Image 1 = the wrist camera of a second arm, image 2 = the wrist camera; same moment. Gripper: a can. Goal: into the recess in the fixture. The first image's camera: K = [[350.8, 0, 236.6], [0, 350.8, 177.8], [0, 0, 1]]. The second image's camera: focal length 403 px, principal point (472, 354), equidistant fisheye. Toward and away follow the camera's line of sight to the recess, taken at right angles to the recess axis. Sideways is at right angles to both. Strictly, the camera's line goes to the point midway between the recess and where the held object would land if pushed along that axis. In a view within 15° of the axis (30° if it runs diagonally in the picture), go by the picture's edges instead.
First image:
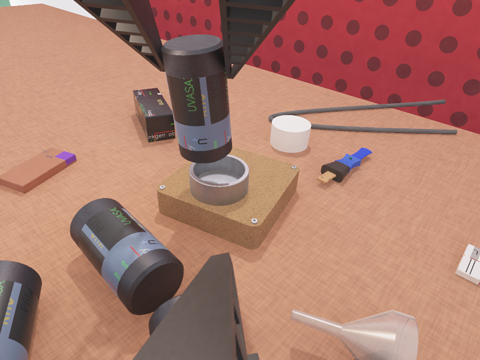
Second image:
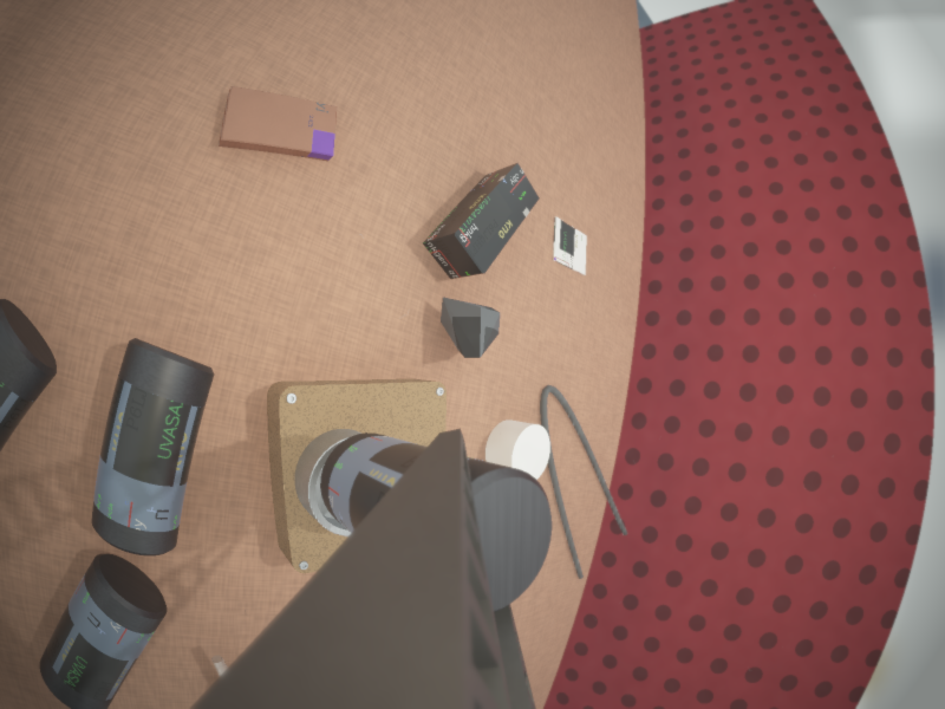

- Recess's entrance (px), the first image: (219, 168)
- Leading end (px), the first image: (206, 150)
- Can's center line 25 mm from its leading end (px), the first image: (202, 120)
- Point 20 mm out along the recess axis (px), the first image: (219, 146)
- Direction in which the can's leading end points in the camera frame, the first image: [0.06, 0.80, 0.59]
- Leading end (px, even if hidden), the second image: (365, 480)
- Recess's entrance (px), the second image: (358, 488)
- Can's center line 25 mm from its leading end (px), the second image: (395, 496)
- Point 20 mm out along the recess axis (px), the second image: (381, 502)
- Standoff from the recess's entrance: 16.1 mm
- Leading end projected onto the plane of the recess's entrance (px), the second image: (348, 470)
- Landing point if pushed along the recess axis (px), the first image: (206, 168)
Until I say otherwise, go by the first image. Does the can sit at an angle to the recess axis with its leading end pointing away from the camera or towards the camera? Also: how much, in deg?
1.5 degrees away
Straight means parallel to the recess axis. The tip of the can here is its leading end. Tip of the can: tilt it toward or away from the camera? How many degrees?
Toward, 1.5°
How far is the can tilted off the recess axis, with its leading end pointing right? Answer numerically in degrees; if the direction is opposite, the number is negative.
5.4
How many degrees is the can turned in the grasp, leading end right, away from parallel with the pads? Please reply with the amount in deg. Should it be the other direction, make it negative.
7.9
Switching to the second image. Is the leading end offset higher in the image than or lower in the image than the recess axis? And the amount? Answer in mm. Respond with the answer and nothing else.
4.3 mm higher
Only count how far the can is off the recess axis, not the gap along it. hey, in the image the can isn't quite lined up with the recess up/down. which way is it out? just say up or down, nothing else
up
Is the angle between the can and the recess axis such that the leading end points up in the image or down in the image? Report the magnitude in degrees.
0.6 degrees down
